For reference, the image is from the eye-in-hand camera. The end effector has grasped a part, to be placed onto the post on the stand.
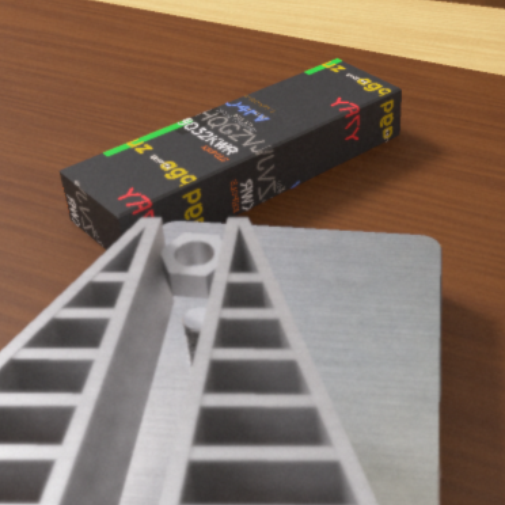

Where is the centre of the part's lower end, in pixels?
[197, 277]

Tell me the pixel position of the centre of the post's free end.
[200, 318]

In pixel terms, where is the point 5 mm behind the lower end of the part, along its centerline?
[194, 254]

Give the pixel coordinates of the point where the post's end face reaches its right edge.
[217, 315]

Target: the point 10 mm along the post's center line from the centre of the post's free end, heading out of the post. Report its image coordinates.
[193, 270]

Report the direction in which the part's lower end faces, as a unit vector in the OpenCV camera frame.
[-0.02, 0.75, 0.66]

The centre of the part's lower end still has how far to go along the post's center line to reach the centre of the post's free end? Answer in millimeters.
9 mm

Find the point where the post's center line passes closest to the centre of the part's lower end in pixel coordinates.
[194, 276]

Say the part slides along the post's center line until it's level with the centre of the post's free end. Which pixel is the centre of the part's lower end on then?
[202, 319]

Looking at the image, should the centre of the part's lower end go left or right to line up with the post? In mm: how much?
0 mm

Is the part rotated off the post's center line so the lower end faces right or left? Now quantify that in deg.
0 degrees

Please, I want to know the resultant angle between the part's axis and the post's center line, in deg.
3 degrees
